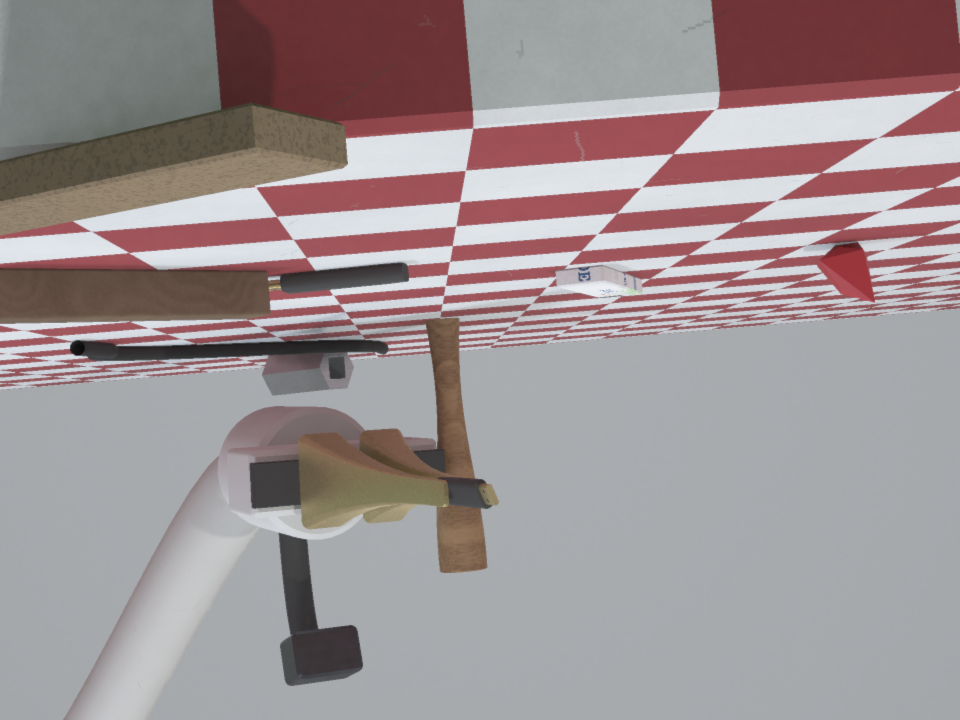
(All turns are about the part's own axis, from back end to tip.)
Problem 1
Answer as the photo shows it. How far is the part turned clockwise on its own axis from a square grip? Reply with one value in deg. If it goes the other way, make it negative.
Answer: -23

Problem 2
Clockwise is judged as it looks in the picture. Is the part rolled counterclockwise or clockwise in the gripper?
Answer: counterclockwise
